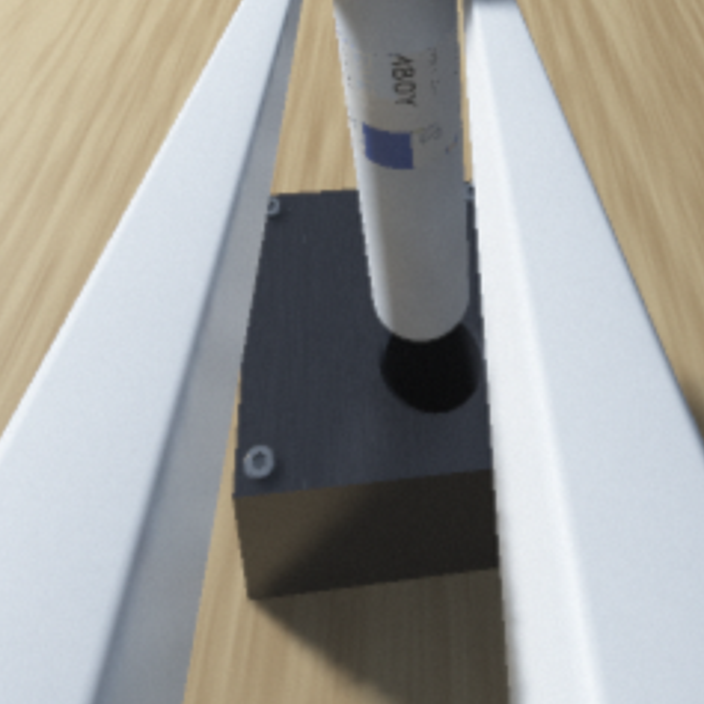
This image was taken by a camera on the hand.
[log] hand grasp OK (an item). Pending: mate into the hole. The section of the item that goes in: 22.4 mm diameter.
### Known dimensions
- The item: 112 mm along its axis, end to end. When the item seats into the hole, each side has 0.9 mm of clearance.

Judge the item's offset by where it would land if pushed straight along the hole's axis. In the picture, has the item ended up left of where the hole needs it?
Yes

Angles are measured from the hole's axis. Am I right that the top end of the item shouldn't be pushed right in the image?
No

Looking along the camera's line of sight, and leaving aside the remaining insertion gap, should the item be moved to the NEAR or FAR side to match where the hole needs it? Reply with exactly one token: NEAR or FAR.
NEAR

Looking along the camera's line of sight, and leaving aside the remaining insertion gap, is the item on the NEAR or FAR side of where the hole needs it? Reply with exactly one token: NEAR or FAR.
FAR

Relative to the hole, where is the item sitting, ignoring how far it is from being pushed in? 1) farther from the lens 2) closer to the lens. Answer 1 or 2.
1
